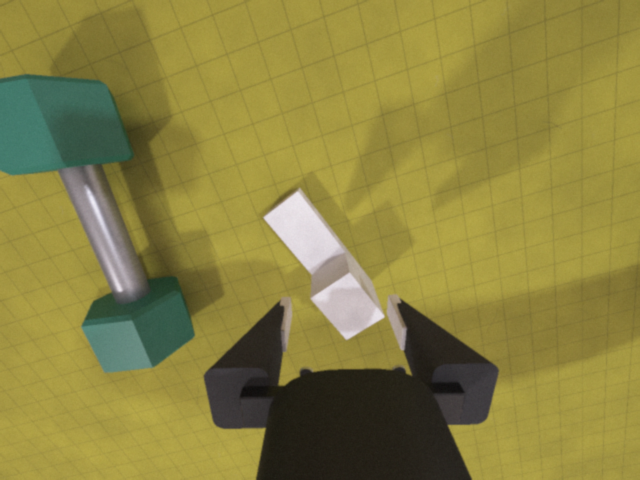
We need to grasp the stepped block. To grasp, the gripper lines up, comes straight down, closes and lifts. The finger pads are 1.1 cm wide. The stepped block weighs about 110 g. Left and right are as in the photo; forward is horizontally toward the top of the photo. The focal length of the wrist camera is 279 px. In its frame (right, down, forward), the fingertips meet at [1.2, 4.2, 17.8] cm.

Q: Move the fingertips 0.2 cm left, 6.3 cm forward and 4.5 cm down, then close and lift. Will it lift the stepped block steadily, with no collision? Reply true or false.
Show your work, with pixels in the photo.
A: Open fingertips: [292, 194] and [377, 192]
Their height above the table: 2.7 cm
Way in: clear.
Between the pads: nothing. They close 0.9 cm short of it.
Answer: false
